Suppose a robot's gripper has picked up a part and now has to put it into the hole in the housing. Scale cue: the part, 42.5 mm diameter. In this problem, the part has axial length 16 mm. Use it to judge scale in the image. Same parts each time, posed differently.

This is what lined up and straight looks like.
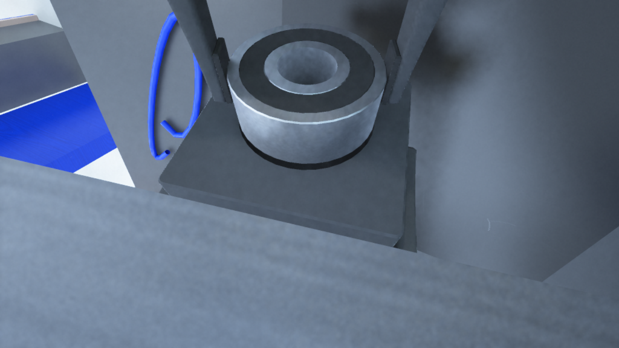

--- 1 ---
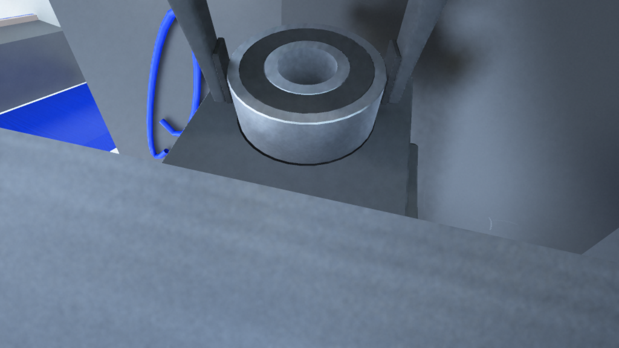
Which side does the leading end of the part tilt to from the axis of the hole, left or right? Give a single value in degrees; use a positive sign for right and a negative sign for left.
0
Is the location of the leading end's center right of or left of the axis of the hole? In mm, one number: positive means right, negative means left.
0.2
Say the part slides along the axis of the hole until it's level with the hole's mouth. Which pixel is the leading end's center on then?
(307, 109)
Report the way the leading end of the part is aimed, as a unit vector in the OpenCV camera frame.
[-0.02, 0.55, 0.83]
